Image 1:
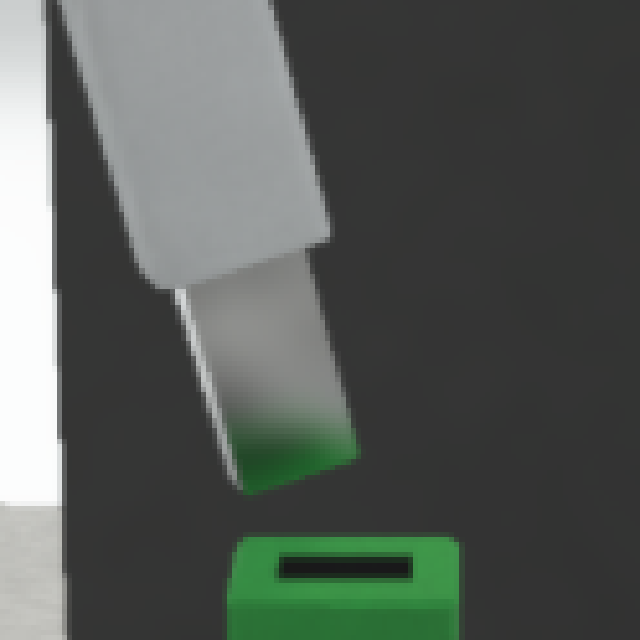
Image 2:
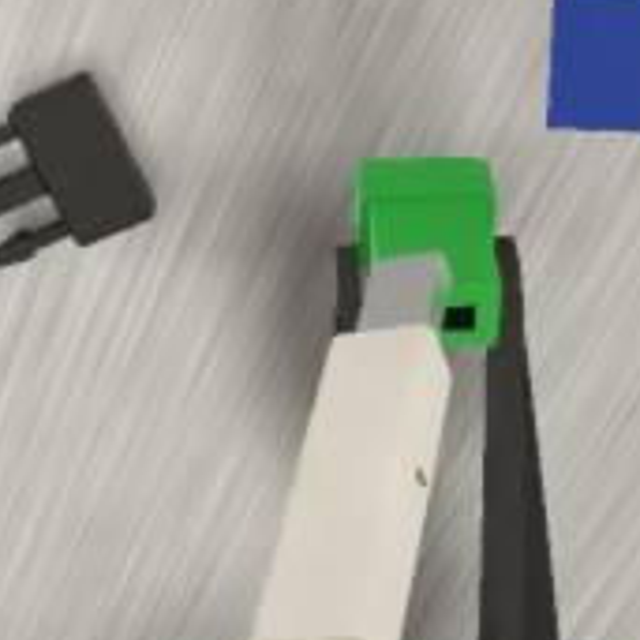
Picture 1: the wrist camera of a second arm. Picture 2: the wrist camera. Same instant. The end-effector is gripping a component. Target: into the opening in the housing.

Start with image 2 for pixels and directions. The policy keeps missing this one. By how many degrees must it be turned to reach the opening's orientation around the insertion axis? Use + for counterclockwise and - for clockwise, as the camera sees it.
-20°
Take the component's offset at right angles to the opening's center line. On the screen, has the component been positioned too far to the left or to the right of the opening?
It has been positioned too far to the left.
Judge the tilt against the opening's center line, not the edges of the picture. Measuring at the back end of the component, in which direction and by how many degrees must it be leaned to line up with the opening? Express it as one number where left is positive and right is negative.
-13°
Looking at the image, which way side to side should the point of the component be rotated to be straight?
Left
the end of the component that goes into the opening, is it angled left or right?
right
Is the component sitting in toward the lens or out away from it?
in
